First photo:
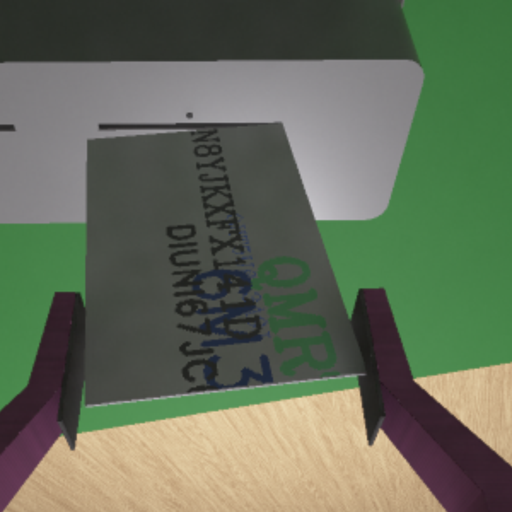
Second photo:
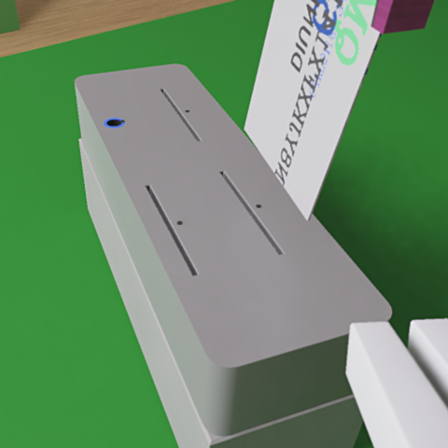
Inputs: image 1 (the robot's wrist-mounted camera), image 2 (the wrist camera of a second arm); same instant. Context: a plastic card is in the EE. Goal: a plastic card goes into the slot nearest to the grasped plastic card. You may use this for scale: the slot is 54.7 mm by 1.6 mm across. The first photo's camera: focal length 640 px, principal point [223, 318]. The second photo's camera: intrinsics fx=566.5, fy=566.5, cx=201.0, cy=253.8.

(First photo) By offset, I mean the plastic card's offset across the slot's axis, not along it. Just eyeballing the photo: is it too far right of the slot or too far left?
It's too far left.
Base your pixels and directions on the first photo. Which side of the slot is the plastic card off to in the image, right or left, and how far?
Left, 1.2 mm
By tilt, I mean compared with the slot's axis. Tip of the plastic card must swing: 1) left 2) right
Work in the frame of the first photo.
2
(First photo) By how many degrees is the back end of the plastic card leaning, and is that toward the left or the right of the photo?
6°, toward the right.
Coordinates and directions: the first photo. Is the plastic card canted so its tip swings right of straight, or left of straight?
Left
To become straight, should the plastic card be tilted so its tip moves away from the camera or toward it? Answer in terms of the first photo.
It should be tilted so its tip moves toward the camera.
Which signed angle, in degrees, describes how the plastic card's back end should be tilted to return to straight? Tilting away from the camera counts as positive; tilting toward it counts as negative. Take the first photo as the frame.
+5°
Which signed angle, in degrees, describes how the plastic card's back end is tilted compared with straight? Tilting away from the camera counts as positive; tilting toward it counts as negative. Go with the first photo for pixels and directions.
-5°
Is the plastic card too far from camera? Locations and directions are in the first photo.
No
